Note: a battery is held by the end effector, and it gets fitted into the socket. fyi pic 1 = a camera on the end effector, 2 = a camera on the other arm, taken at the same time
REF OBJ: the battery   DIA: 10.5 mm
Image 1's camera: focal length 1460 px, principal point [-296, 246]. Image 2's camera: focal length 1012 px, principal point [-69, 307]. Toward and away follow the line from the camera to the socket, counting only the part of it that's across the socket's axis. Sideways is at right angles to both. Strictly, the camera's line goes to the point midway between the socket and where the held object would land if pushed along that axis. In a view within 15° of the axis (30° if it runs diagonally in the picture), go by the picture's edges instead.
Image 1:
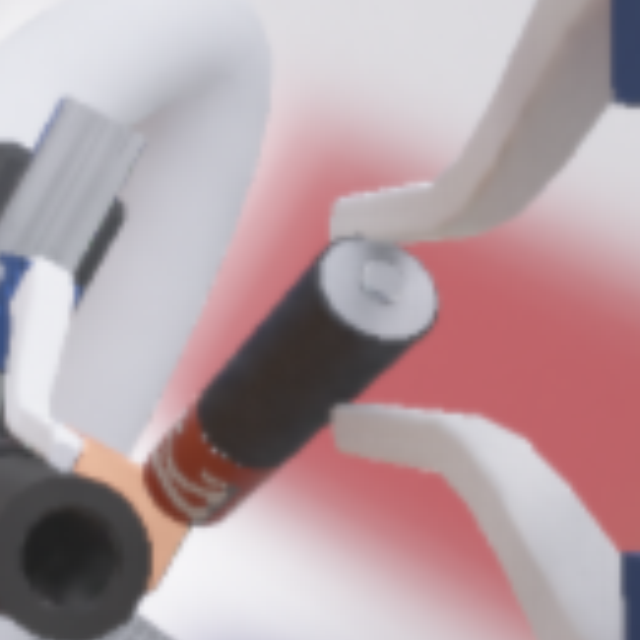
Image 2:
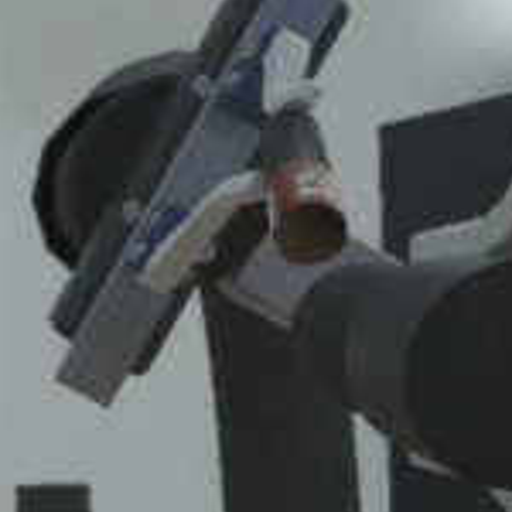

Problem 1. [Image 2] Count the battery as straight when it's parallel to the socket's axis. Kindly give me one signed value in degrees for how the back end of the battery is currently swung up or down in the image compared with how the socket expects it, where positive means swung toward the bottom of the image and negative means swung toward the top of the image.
-25.8°

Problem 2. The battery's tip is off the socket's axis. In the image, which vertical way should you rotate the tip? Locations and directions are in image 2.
Up

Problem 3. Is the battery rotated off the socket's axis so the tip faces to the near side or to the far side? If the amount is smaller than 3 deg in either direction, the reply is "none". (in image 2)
Near side

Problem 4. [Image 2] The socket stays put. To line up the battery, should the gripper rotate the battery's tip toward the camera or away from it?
Rotate the tip 10.6° away from the camera.

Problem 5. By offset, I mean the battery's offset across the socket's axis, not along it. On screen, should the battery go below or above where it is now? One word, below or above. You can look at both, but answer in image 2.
below

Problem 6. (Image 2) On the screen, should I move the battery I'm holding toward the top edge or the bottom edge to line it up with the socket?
bottom

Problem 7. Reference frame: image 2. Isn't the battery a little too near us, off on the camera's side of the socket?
Yes

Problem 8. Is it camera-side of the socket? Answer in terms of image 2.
Yes.
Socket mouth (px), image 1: [70, 559]
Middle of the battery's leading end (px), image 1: [189, 483]
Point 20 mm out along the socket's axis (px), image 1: [133, 591]
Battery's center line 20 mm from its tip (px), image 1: [262, 406]
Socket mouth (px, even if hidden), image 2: [363, 335]
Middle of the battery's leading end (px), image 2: [309, 234]
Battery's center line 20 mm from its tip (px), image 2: [299, 183]
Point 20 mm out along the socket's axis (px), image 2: [309, 322]
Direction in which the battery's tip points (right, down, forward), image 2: [-0.23, 0.48, -0.85]
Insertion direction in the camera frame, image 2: [-0.01, 0.08, -1.00]
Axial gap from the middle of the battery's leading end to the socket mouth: 12 mm
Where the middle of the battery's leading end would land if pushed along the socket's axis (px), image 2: [344, 235]
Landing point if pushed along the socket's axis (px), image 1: [146, 470]

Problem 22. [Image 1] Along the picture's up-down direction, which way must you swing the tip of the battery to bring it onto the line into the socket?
Upward

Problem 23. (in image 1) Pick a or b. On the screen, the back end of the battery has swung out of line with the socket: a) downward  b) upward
b
